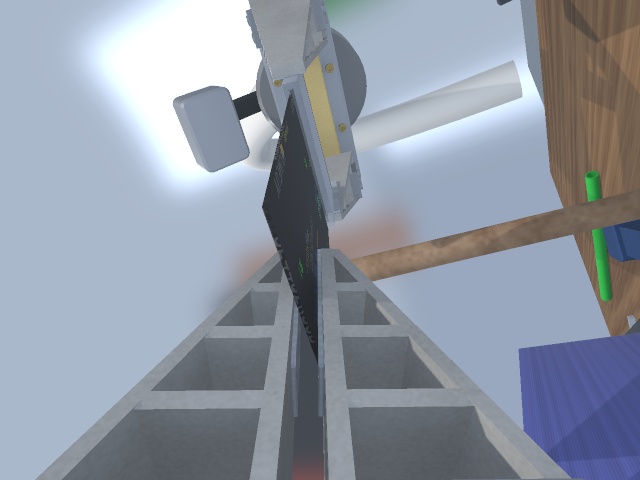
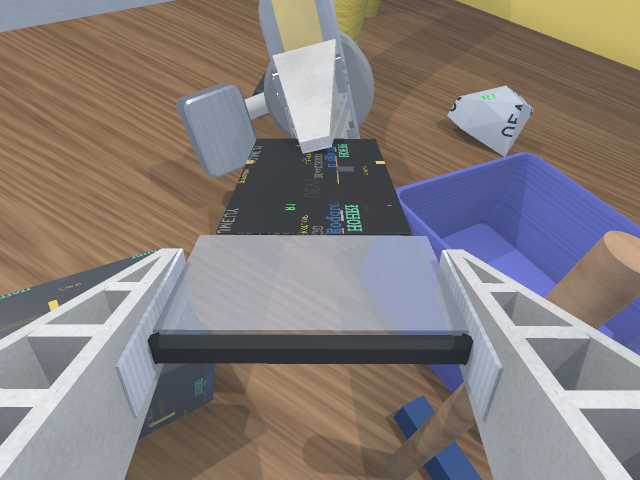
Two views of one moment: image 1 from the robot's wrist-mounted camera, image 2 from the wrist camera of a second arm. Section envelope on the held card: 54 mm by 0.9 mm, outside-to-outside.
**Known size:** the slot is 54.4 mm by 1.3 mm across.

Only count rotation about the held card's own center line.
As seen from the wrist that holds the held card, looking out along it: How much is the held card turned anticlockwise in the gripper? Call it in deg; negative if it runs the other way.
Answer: 14

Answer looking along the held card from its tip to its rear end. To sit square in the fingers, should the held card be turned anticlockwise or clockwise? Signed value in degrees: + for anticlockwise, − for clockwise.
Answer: 14

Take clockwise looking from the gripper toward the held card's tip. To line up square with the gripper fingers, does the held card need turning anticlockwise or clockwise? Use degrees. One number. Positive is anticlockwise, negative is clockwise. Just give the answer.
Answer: -14
